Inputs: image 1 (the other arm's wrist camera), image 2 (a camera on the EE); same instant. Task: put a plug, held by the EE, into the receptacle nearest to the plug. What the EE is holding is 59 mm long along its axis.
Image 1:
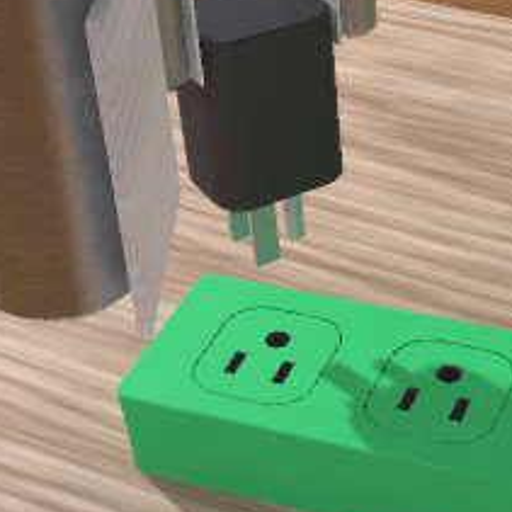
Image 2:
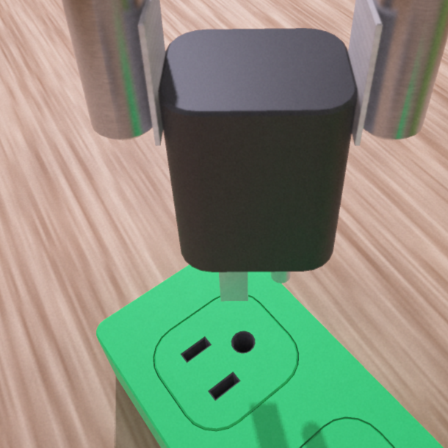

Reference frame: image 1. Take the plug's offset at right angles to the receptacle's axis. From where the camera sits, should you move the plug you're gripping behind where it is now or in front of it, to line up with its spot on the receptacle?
In front
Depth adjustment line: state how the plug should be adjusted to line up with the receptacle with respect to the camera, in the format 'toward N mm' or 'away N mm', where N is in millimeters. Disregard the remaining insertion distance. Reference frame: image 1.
toward 10.4 mm
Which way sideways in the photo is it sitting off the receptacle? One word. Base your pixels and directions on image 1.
right
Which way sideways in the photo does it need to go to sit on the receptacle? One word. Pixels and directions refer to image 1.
left
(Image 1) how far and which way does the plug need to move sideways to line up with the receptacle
5.5 mm left
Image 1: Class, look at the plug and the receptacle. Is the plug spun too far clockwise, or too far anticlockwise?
clockwise
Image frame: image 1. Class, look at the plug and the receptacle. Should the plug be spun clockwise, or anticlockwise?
anticlockwise
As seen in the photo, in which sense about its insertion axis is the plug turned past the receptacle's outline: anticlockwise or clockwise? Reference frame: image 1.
clockwise
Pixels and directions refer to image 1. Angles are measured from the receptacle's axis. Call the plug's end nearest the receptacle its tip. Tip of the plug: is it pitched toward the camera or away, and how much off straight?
Toward, 3°
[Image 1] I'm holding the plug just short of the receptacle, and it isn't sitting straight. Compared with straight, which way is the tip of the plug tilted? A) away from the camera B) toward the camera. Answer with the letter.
B
